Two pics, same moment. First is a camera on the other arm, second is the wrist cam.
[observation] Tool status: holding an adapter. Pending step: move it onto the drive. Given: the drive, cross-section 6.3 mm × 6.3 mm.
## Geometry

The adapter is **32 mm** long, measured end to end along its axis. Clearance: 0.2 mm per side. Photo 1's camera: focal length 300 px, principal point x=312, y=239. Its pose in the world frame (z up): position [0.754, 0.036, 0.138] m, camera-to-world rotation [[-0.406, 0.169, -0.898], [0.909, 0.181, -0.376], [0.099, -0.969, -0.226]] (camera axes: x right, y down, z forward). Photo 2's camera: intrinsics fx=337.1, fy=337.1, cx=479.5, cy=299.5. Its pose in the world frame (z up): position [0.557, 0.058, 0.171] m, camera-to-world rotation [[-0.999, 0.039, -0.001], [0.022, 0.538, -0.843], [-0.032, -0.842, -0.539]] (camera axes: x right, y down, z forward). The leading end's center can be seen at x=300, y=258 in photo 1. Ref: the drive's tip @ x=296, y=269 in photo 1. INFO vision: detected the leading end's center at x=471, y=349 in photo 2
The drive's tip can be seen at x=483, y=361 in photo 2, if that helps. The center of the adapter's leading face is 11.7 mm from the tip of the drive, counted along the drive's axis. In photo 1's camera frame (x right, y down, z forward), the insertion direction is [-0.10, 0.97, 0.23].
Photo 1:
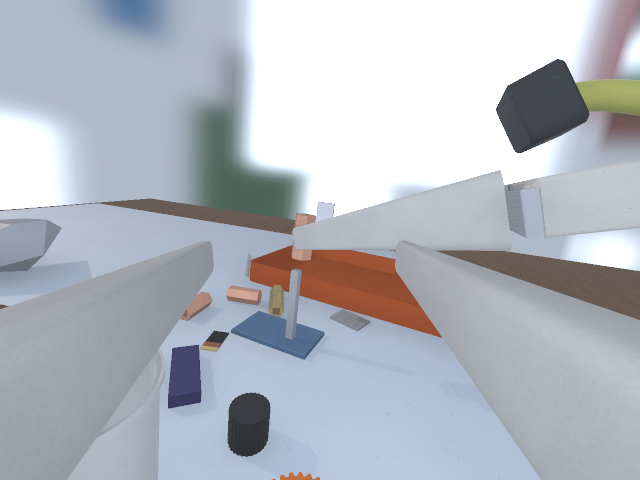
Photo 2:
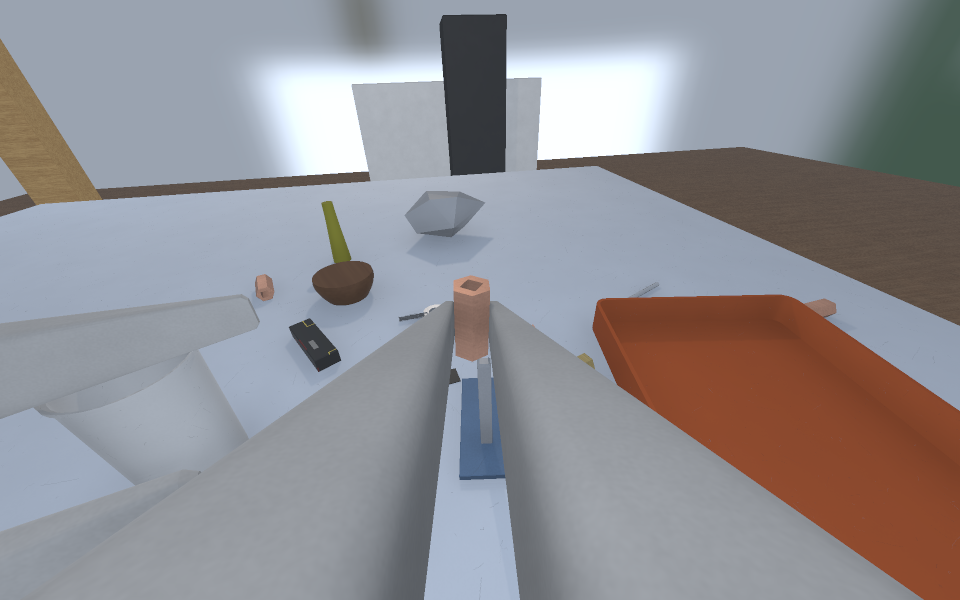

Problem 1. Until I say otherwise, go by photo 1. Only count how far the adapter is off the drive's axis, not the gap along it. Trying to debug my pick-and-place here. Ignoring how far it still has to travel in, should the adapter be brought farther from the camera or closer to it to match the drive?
Farther
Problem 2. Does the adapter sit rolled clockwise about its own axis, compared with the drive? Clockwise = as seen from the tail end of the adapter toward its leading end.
yes
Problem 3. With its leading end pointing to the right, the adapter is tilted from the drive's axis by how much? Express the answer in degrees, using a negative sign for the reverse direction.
-1
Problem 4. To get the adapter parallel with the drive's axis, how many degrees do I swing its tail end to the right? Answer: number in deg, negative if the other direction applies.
-1
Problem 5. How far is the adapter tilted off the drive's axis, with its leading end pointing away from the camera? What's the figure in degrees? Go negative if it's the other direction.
-2
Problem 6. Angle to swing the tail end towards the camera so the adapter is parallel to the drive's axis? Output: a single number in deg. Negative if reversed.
2
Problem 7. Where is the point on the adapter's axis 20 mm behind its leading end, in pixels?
x=304, y=231
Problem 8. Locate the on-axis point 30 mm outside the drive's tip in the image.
x=299, y=231
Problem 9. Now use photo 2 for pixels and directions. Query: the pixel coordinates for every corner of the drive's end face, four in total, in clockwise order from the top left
x=478, y=357, x=489, y=356, x=489, y=364, x=478, y=365
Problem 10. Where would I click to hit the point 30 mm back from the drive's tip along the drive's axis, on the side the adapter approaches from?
x=481, y=307
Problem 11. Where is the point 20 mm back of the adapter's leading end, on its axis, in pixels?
x=471, y=311
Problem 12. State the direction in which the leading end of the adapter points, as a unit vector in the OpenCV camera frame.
[-0.01, 0.84, 0.54]
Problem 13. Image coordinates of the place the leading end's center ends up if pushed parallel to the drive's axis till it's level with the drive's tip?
x=472, y=369
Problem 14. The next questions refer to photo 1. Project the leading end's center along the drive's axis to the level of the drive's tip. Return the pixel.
x=299, y=273
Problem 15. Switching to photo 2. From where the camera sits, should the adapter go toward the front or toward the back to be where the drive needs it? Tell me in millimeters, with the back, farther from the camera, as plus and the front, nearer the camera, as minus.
+5.2 mm
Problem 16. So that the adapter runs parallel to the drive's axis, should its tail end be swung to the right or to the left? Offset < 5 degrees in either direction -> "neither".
neither
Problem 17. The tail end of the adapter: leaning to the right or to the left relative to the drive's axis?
right
